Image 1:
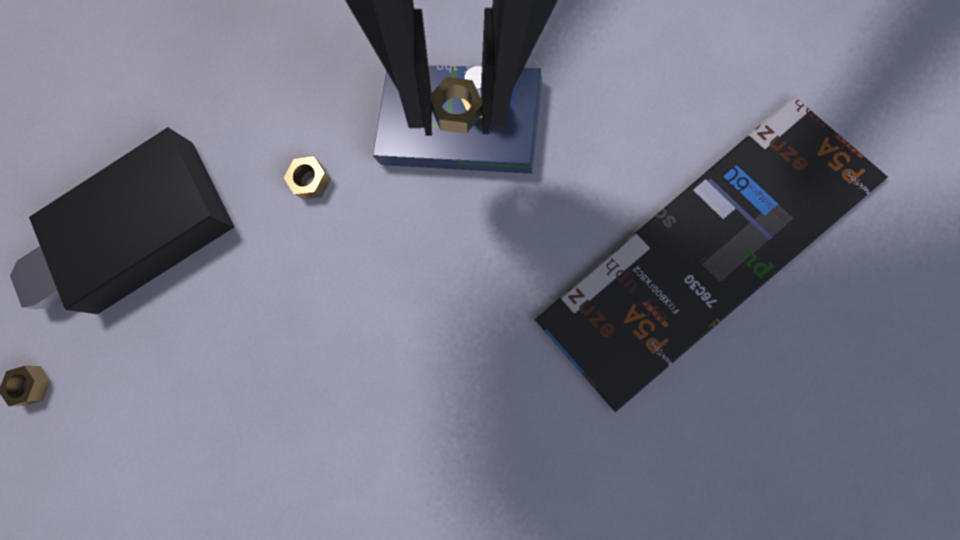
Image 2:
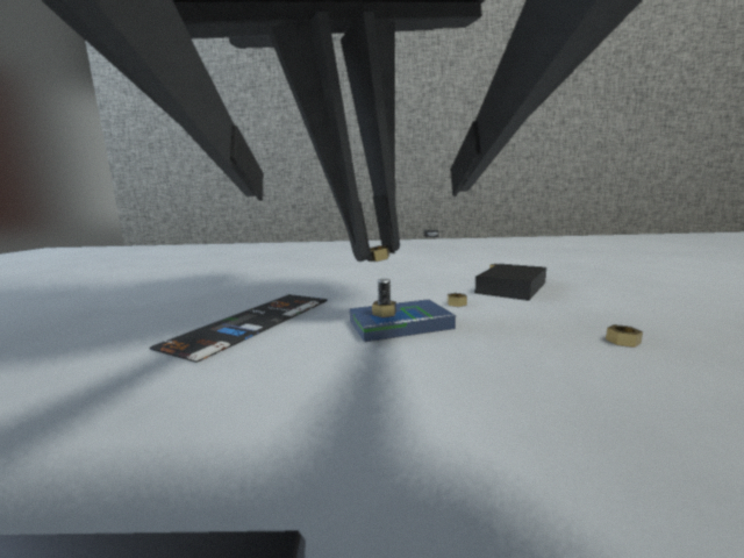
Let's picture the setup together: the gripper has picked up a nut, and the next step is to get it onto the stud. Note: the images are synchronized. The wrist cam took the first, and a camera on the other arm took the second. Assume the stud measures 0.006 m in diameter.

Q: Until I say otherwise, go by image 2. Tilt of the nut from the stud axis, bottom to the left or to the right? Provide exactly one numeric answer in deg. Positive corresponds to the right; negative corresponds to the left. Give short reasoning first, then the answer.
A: Bottom at [378, 258]
10 mm back along its center line: [374, 237]
If it were straight, that would be at [378, 236]
The difference has a component of 3.4 px to the left
At about 2.25 px/mm, that's 3.4 / 2.25 = 1.5 mm
Its tail end leans asin(1.5 / 10) = 9° that way, so its bottom points to the right
=> +9
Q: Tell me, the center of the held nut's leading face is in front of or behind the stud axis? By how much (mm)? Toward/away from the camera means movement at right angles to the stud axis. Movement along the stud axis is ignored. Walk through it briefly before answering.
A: Image 2: bottom at [378, 258], stud at [383, 279]
Image 1: bottom at [456, 111], stud at [476, 77]
Let g be the gap along the axis, d the offset away from image 2's camera, and s the offset to the right in image 2
s ≈ -1.9 mm
In image 2 it looks 9.5 mm out along the axis: 0.97 g + 0.23 d = 9.5
In image 1 it looks -5.2 mm out along the axis: 0.51 g - 0.65 d + 0.56 s = -5.2
Solving: g = 7.0 mm, d = 11.8 mm
=> behind, 11.8 mm
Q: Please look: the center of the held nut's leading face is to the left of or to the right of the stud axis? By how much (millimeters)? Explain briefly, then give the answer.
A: Bottom at [378, 258], stud at [383, 279]
Gap along the axis ≈ 7.1 mm
Pushed straight on, it lands at [379, 274]
Its miss has a component of 4.4 px to the left
Scale that way ≈ 2.27 px/mm
Offset = 4.4 / 2.27 = 1.9 mm
=> left, 1.9 mm
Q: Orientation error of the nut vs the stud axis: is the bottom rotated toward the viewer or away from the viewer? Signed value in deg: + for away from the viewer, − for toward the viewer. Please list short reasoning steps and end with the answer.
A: If it were straight, the nut would be seen about 81° from end-on
It's seen about 75° from end-on
Its tail end leans 81 - 75 = 6° toward the viewer, so its bottom points away from the viewer
=> +6
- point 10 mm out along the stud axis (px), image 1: [468, 52]
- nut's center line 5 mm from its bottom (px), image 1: [456, 99]
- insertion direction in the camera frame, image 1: [0.16, 0.19, 0.97]
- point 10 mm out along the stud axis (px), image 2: [383, 256]
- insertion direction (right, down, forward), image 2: [0.03, 0.97, 0.22]
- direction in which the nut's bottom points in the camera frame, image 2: [0.18, 0.93, 0.31]
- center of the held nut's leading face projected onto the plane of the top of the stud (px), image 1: [462, 126]
